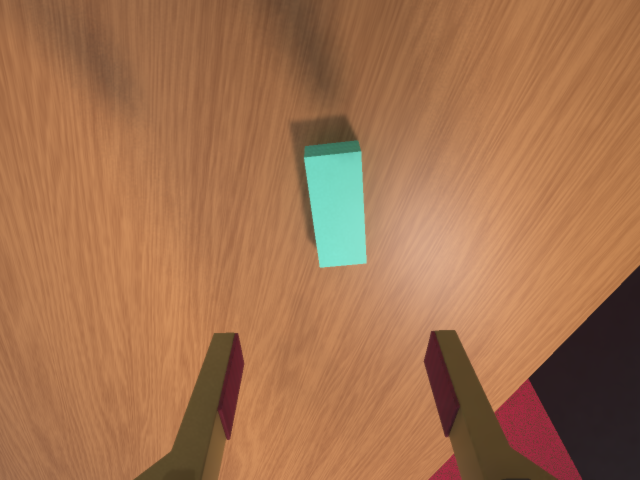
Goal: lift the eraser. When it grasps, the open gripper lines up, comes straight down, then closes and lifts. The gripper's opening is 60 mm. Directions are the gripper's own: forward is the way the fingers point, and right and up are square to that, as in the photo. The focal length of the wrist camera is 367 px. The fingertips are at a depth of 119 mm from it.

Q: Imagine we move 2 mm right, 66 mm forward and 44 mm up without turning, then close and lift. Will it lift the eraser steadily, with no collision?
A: Yes

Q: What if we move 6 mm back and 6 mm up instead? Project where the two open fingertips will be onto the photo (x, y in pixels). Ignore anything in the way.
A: [235, 353] and [435, 350]

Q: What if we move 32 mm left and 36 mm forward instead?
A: [178, 276] and [326, 274]

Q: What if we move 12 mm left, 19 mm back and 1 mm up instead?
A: [185, 402] and [400, 400]

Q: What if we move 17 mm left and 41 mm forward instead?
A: [218, 268] and [363, 266]
